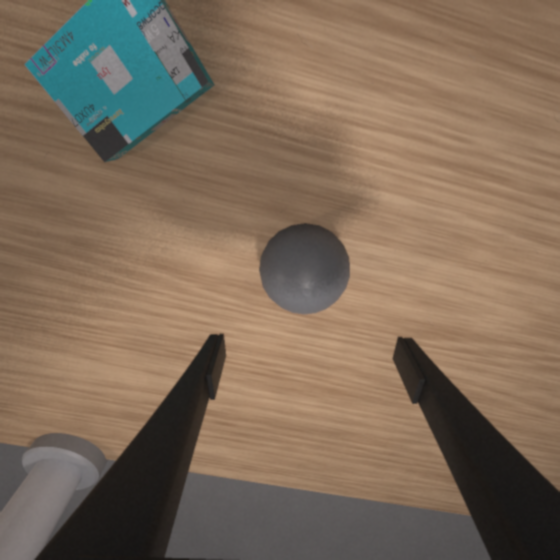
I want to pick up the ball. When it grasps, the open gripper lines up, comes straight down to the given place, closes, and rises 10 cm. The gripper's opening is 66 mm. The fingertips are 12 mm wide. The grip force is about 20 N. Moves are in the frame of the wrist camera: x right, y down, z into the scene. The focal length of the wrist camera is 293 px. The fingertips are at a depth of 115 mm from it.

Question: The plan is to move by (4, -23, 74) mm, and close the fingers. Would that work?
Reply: No

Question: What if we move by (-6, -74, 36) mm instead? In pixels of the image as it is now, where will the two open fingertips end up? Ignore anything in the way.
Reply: (226, 184) and (355, 185)

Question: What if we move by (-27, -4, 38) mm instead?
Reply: (187, 320) and (314, 322)

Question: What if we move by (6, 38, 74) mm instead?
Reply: (255, 378) and (358, 380)

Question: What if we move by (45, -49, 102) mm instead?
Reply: (311, 248) and (401, 249)

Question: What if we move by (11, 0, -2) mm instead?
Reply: (251, 345) and (424, 348)

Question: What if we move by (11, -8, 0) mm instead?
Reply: (253, 323) and (423, 326)

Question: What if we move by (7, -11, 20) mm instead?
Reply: (248, 310) and (392, 312)
